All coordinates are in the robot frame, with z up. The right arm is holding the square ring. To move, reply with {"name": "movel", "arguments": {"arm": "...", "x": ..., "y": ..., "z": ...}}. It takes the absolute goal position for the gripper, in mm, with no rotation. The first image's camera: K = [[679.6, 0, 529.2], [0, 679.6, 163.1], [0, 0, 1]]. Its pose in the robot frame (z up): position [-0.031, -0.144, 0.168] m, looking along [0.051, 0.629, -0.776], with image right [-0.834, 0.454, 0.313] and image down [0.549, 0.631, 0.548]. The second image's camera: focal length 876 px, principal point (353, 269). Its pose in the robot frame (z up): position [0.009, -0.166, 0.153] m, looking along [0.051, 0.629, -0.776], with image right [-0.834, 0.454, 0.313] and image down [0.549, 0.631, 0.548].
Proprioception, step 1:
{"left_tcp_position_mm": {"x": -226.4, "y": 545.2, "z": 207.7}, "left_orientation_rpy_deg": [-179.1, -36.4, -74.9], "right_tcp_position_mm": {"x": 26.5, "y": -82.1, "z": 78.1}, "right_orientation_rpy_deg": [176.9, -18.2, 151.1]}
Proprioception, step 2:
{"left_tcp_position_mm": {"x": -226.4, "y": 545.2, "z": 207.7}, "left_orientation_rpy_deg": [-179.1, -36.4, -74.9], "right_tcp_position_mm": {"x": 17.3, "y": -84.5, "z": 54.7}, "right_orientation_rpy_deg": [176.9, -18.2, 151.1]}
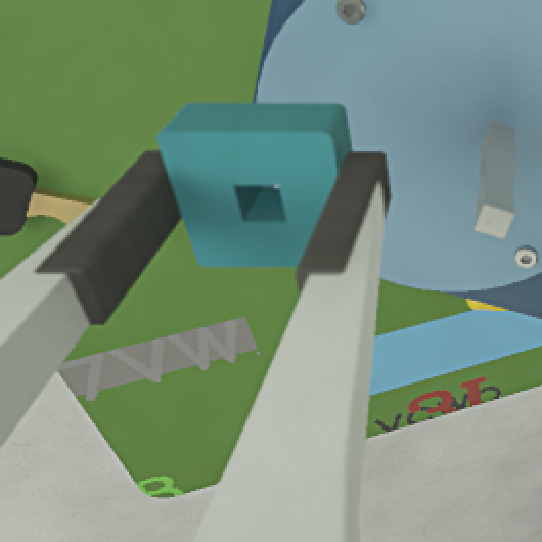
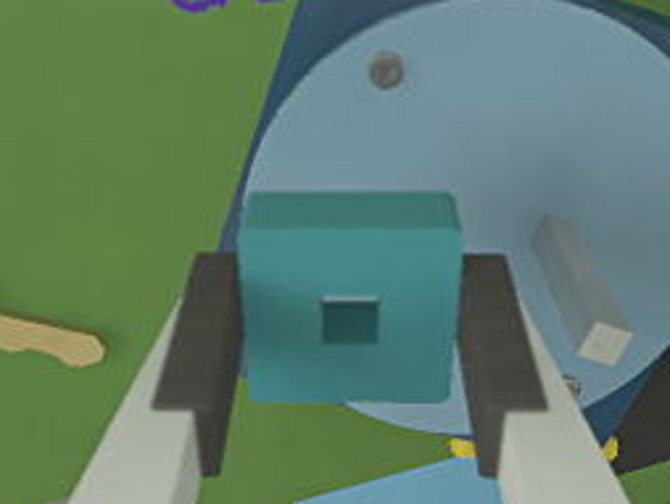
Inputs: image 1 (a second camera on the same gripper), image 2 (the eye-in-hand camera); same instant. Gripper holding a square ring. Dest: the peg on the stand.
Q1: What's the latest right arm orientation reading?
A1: [176.9, -18.2, 151.1]

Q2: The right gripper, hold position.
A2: {"name": "movel", "arguments": {"arm": "right", "x": 17.3, "y": -84.5, "z": 54.7}}

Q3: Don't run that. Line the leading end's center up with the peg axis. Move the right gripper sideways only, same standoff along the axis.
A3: {"name": "movel", "arguments": {"arm": "right", "x": -10.1, "y": -53.6, "z": 68.6}}
